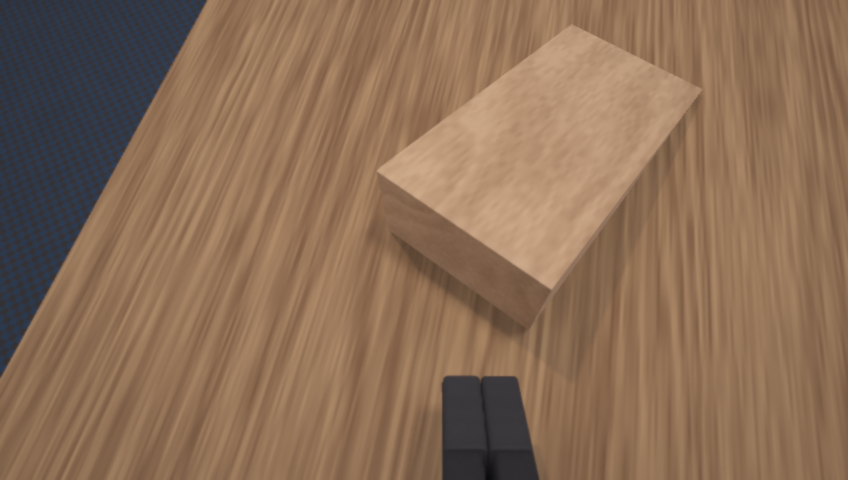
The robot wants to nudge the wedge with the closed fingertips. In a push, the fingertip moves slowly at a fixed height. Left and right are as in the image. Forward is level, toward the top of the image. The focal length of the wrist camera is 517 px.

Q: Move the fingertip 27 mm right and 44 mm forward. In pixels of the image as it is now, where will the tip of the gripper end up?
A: (565, 247)

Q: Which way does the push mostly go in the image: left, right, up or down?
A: up

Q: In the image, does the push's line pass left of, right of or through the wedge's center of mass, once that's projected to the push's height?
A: Right of it

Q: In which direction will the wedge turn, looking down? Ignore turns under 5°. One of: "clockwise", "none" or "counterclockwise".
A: counterclockwise

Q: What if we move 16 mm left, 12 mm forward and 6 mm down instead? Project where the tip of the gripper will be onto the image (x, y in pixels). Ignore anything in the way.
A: (418, 364)

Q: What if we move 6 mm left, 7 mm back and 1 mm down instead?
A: (456, 437)

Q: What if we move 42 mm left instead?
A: (314, 406)

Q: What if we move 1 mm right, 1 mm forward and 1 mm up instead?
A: (481, 401)

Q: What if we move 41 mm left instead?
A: (319, 406)
